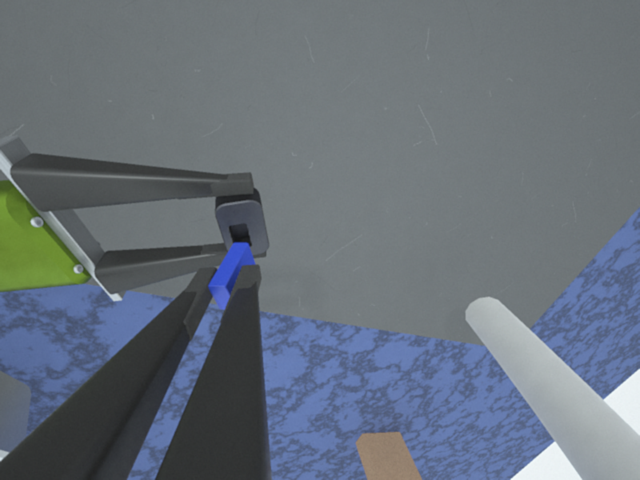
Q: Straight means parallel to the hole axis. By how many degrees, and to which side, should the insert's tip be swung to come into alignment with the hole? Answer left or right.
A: 22 degrees, left
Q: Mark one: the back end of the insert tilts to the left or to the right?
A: left
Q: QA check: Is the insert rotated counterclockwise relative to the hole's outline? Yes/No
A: Yes
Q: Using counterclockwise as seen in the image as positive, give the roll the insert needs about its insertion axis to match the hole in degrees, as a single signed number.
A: -6
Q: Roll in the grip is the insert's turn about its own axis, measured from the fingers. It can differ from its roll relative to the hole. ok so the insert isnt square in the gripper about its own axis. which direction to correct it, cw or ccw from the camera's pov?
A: cw
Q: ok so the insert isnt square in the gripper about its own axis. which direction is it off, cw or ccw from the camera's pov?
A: ccw
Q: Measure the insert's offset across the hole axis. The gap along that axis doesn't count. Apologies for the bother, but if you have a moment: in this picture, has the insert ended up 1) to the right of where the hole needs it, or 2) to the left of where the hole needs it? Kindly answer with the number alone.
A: 1
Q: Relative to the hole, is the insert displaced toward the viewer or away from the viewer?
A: Away from the viewer
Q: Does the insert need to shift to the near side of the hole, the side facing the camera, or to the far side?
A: near
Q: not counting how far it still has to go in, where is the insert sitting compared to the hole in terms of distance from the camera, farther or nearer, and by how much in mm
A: farther, 3 mm
